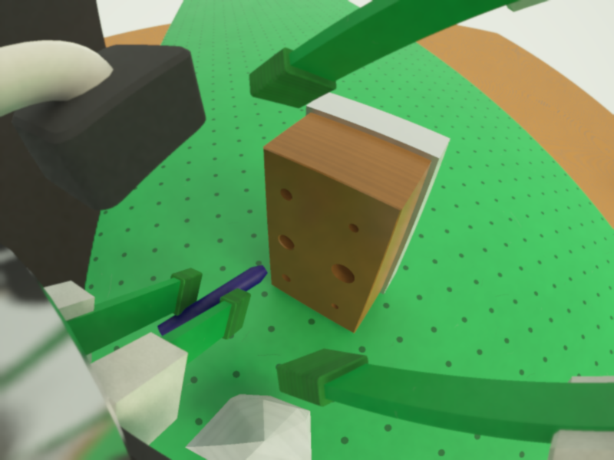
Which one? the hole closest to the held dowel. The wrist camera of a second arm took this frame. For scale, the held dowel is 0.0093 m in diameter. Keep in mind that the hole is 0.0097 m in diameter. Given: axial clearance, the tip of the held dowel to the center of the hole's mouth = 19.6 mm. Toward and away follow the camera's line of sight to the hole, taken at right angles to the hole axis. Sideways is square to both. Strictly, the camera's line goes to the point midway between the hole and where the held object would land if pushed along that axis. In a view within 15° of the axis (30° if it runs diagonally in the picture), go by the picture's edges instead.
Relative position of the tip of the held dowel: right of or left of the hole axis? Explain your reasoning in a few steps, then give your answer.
Tip at (265, 269), hole at (286, 242)
Gap along the axis ≈ 19.6 mm
Pushed straight in, it lands at (287, 244)
Its miss has a component of 2.1 px right
Scale that way ≈ 1.85 px/mm
Offset = 2.1 / 1.85 = 1.1 mm
Answer: Right

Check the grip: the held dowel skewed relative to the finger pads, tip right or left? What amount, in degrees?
Right, 33°

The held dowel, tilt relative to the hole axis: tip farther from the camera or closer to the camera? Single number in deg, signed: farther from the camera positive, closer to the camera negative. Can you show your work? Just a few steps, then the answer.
If it were straight, the held dowel would be seen about 65° from end-on
It's seen about 84° from end-on
Its tail end leans 84 - 65 = 19° farther from the camera, so its tip points closer to the camera
Answer: -19

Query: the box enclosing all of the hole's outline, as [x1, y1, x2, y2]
[278, 235, 293, 249]

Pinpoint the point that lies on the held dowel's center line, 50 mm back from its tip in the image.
(183, 320)

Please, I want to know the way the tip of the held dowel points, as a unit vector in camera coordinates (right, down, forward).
[0.82, -0.51, 0.27]

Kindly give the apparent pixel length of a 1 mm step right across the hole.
1.9

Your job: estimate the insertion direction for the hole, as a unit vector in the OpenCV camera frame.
[0.55, -0.62, 0.57]
